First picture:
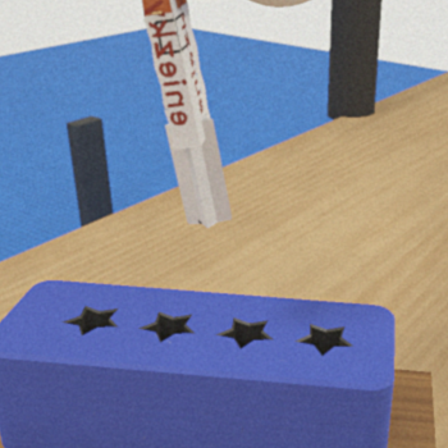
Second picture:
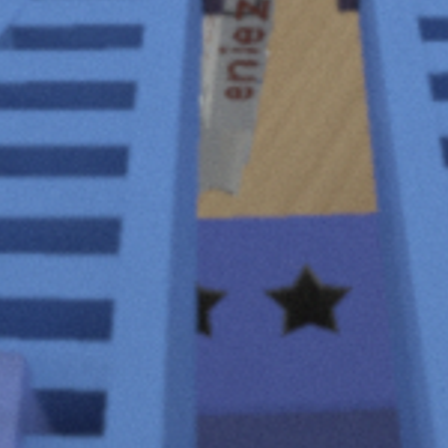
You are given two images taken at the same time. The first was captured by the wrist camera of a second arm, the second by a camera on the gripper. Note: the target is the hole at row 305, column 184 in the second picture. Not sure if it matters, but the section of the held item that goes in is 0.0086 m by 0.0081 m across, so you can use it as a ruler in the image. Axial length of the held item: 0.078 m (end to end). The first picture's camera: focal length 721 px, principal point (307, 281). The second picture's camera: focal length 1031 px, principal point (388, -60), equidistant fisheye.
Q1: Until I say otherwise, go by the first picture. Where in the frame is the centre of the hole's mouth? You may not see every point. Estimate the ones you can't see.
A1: (246, 332)

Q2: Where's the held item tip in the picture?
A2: (211, 219)

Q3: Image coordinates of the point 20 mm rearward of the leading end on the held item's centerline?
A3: (189, 115)

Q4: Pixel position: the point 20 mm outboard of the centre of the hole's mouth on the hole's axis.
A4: (244, 246)

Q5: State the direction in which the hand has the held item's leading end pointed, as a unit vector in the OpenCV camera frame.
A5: [0.13, 0.88, 0.46]

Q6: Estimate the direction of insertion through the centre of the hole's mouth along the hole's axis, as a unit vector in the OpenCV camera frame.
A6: [-0.02, 0.87, 0.49]

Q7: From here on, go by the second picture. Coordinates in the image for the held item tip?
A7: (212, 172)

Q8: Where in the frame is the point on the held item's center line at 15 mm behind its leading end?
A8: (224, 86)

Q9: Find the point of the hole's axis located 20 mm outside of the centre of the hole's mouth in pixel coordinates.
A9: (167, 221)

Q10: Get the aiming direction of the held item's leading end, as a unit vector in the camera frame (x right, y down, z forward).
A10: [-0.21, 0.76, 0.62]

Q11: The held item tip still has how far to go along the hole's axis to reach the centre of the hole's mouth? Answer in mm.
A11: 26.5 mm

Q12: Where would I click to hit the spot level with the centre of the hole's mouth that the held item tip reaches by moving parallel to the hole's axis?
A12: (228, 290)

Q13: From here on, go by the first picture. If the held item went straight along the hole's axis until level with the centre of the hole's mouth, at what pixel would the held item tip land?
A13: (216, 335)

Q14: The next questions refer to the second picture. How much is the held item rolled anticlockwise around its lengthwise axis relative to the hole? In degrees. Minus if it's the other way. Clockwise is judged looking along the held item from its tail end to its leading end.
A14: +5

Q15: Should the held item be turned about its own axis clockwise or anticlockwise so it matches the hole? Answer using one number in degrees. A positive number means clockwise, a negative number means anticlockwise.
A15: +5

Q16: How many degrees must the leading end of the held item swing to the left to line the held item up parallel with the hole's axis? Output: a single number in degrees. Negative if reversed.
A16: -9

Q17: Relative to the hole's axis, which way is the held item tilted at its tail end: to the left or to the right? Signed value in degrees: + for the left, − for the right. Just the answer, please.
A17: -9

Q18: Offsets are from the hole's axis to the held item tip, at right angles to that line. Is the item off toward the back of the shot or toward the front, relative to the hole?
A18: Toward the back

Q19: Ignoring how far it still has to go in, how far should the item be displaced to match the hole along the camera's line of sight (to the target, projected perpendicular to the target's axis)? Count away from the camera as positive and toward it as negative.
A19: -1.4 mm
